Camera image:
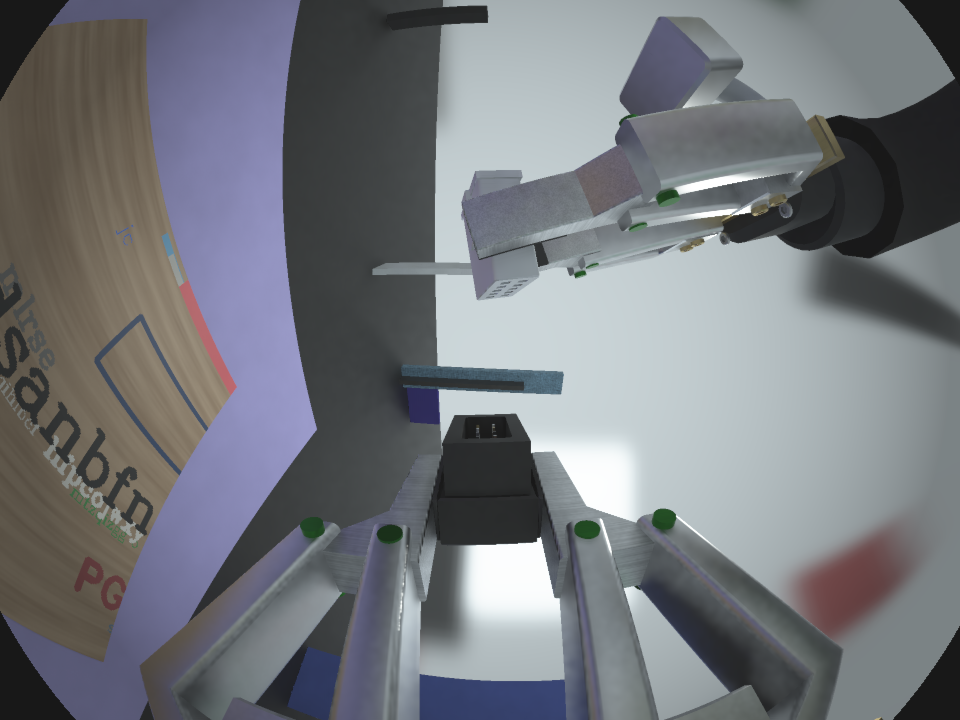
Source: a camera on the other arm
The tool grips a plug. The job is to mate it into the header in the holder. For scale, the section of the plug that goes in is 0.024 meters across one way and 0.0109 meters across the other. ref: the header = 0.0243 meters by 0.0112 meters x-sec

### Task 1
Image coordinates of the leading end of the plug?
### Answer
(505, 289)
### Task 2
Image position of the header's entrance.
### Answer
(485, 426)
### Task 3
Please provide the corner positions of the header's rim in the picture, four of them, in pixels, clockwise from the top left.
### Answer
(465, 417), (505, 416), (512, 437), (460, 438)
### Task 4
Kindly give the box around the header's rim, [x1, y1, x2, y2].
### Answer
[460, 416, 512, 438]
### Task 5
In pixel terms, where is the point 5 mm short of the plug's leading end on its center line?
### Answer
(501, 271)
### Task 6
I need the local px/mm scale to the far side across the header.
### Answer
0.9
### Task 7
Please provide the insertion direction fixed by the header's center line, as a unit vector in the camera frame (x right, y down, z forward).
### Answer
[0.02, 1.00, 0.01]
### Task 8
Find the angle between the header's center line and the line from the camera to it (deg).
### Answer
77.4
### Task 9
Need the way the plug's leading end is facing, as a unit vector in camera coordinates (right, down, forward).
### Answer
[0.16, 0.99, 0.01]
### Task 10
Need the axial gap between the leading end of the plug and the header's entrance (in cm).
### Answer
3.41
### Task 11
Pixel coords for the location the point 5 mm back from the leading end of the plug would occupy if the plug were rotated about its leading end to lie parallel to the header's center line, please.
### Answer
(504, 270)
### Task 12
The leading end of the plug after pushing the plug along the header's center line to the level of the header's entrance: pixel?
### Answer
(508, 423)
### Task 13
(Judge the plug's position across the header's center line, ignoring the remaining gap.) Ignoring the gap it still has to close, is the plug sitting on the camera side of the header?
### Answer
No
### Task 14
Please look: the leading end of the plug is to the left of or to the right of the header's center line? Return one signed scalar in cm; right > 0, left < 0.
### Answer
+0.57
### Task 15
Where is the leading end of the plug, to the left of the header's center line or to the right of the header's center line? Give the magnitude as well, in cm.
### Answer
0.57 cm right
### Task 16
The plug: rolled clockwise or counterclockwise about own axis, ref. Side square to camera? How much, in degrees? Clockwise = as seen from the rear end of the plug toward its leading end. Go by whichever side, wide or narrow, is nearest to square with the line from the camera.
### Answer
16.5 degrees counterclockwise
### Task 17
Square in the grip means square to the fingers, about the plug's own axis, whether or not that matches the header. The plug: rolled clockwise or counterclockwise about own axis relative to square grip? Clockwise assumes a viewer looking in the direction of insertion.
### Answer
counterclockwise
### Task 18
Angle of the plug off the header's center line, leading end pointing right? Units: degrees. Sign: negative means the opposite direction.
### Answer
+7.7
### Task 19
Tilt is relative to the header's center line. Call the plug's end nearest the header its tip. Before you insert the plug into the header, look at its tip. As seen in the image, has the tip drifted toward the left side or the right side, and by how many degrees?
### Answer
The right side, 7.7 degrees
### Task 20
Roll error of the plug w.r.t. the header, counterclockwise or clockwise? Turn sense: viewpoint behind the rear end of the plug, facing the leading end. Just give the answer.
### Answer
counterclockwise
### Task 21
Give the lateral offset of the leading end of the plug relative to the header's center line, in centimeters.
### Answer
0.62
